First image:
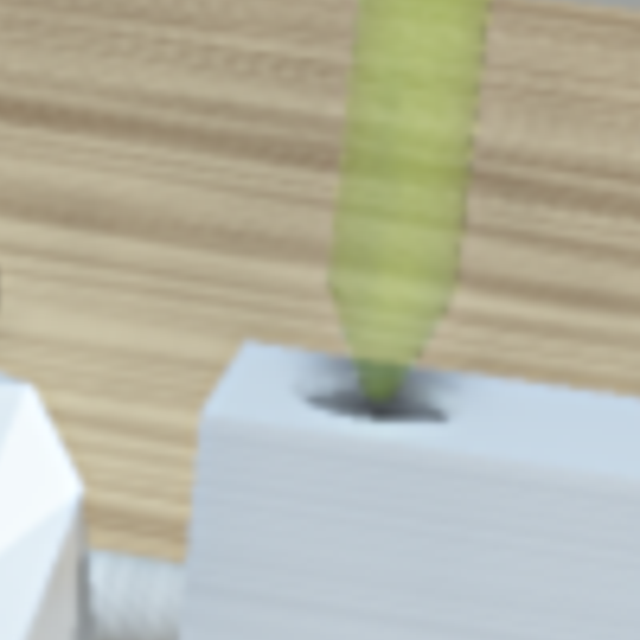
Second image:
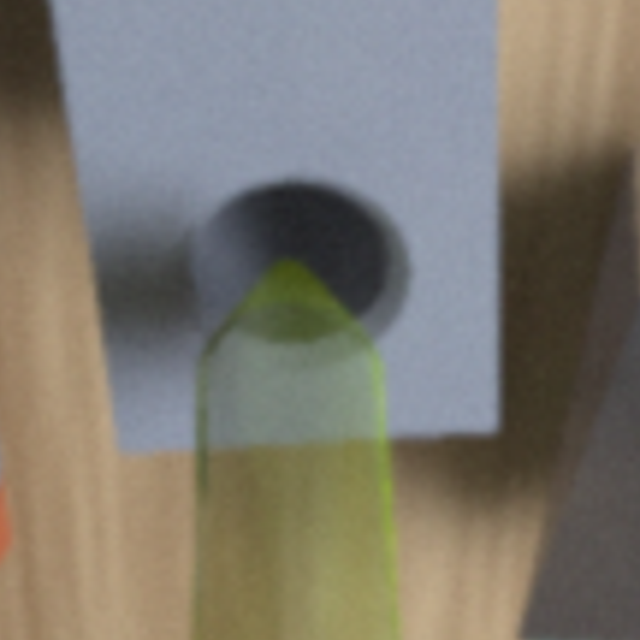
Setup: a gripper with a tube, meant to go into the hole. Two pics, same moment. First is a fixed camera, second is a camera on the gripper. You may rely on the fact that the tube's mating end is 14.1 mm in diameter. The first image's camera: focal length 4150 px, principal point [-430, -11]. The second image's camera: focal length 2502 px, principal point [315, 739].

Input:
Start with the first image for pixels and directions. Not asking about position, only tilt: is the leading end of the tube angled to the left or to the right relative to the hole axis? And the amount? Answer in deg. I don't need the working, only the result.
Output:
1 deg left
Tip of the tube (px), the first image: [378, 396]
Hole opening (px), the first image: [377, 398]
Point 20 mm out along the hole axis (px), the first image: [396, 223]
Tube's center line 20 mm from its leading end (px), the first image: [398, 221]
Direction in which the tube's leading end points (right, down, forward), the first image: [-0.08, 0.98, 0.19]
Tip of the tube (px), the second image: [287, 278]
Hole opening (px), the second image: [291, 277]
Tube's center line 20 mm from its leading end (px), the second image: [291, 439]
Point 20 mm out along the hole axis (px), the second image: [297, 439]
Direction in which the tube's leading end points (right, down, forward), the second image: [-0.02, -0.72, 0.69]
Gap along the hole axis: 0.2 mm
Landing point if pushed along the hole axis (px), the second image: [287, 277]
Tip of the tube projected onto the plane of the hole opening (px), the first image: [378, 397]
